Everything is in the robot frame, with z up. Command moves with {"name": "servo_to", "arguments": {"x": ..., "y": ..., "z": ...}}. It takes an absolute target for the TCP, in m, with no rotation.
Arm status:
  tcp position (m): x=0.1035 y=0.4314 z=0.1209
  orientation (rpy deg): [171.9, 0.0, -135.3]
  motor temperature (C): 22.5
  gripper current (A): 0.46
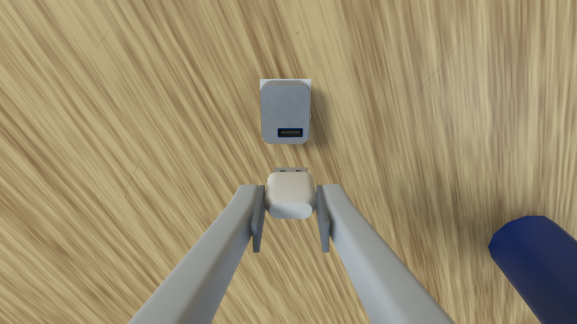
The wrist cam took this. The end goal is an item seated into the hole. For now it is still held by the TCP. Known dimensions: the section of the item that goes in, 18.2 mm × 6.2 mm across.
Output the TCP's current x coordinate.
0.1035 m

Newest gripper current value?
0.46 A

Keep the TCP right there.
{"name": "servo_to", "arguments": {"x": 0.1035, "y": 0.4314, "z": 0.1209}}
